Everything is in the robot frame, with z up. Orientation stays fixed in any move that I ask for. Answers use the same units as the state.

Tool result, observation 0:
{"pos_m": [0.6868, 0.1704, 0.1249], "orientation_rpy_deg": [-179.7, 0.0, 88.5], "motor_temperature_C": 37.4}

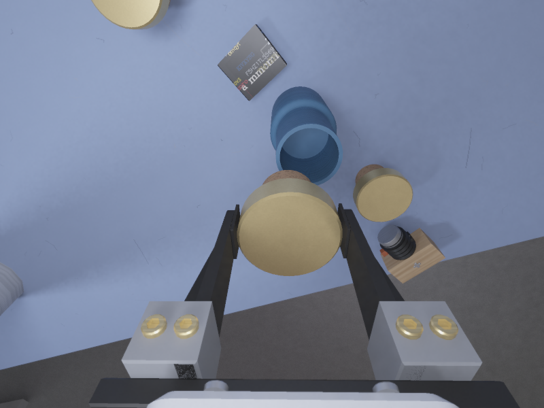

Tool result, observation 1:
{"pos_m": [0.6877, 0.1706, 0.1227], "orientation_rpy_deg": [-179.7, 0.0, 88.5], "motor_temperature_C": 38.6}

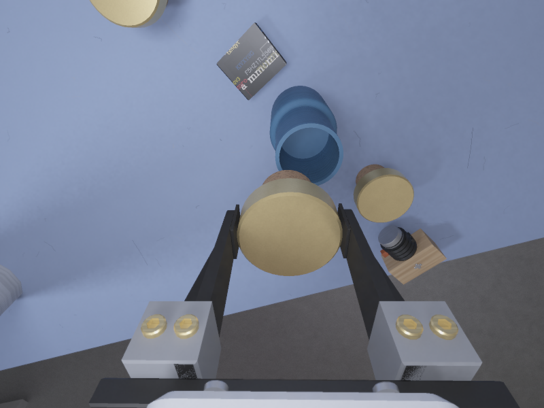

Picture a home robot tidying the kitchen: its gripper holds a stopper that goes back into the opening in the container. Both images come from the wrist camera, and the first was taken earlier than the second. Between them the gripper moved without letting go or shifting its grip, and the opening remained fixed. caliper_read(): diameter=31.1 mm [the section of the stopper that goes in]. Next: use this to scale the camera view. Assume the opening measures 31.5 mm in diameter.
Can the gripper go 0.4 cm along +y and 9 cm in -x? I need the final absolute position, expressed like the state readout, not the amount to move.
[0.5977, 0.1746, 0.1227]
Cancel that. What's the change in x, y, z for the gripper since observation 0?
[0.0009, 0.0002, -0.0022]
